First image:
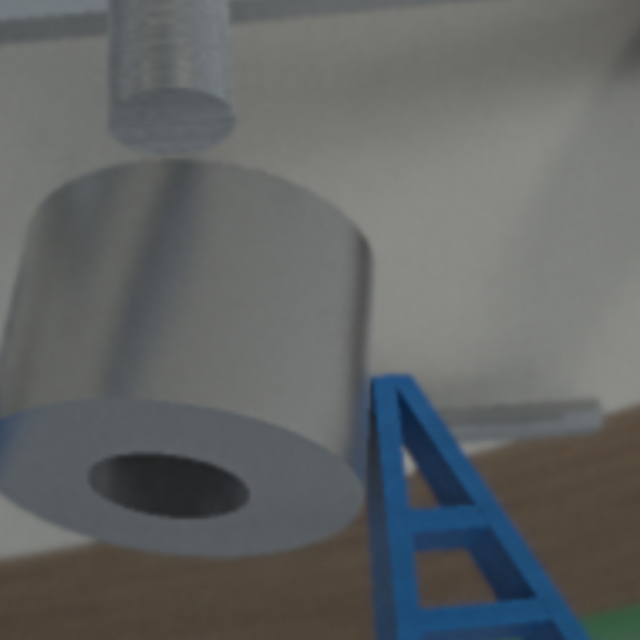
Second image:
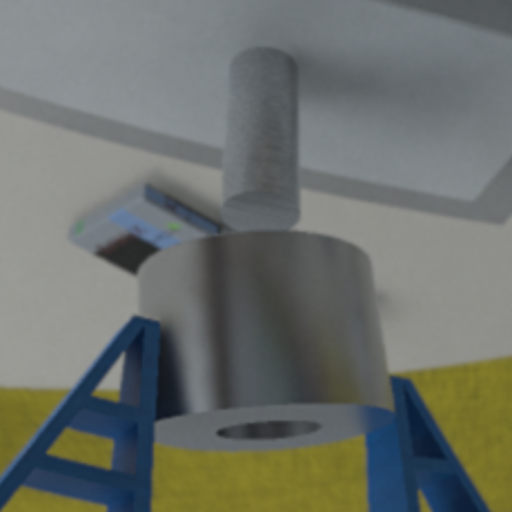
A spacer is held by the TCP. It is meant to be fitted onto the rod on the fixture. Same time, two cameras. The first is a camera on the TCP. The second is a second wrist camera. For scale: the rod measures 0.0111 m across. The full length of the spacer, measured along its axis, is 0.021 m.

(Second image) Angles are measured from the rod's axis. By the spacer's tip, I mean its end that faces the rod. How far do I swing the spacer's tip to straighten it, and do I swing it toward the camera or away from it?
10°, away from the camera
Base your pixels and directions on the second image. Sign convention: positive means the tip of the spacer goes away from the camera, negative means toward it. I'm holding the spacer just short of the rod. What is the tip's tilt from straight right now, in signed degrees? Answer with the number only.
-10
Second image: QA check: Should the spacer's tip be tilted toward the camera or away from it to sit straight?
The tip should be tilted 10° away from the camera.
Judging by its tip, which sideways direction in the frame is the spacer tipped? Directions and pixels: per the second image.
Left
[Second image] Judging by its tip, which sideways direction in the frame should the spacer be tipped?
Right
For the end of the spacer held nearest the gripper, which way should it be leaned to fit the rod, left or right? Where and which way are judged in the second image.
left
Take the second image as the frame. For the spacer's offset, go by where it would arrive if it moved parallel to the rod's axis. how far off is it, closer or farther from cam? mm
closer, 3.6 mm
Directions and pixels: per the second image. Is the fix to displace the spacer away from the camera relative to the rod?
Yes
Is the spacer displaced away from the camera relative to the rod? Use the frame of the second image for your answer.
No
